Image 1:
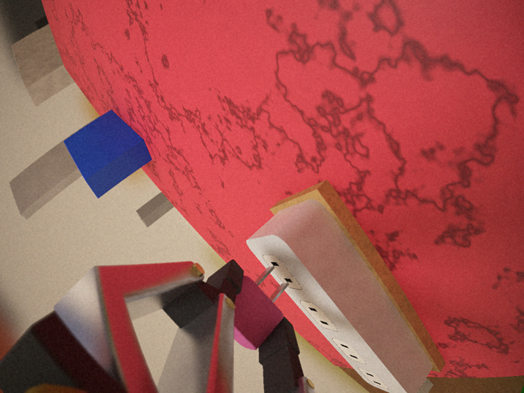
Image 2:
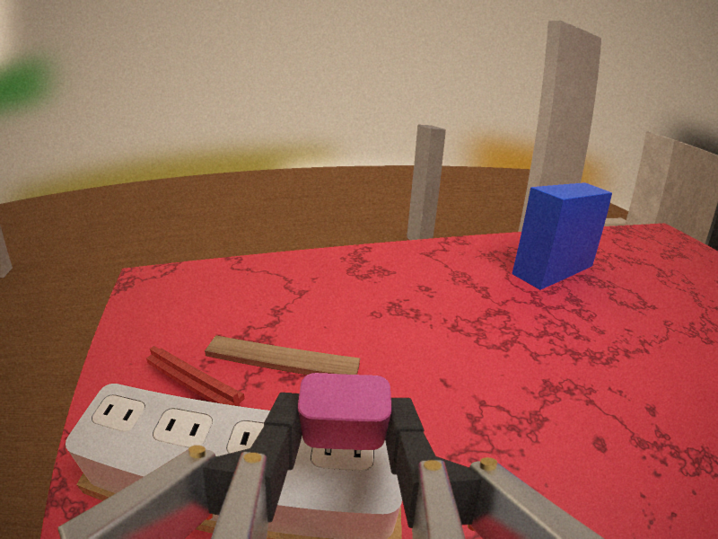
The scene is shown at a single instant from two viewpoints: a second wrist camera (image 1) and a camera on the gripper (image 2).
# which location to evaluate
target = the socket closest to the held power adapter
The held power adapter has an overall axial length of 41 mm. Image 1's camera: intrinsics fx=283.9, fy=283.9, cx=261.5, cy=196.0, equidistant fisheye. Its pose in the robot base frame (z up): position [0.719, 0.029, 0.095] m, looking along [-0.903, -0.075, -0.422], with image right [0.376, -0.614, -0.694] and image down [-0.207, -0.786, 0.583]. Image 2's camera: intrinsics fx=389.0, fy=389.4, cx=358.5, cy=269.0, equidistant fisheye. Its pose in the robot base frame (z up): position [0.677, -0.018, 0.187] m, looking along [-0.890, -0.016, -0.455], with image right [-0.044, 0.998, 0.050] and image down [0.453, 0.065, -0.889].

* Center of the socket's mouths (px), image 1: (281, 272)
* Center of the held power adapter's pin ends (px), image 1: (278, 275)
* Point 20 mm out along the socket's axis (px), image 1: (256, 296)
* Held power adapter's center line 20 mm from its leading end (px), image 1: (256, 300)
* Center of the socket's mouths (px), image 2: (343, 449)
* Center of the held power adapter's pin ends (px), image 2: (343, 447)
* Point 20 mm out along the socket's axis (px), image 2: (344, 420)
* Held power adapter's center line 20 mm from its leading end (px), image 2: (344, 425)
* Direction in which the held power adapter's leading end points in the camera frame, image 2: [-0.05, 0.79, 0.61]
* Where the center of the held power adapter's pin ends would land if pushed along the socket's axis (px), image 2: (343, 450)
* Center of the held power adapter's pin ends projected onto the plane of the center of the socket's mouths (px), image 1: (282, 272)
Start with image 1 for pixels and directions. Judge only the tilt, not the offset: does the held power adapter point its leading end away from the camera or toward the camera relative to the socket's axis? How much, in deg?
Away, 10 degrees
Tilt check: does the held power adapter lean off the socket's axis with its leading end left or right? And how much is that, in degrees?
Left, 3 degrees
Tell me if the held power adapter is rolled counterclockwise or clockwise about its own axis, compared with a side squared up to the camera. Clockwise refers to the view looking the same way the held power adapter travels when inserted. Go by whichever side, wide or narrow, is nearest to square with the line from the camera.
Clockwise
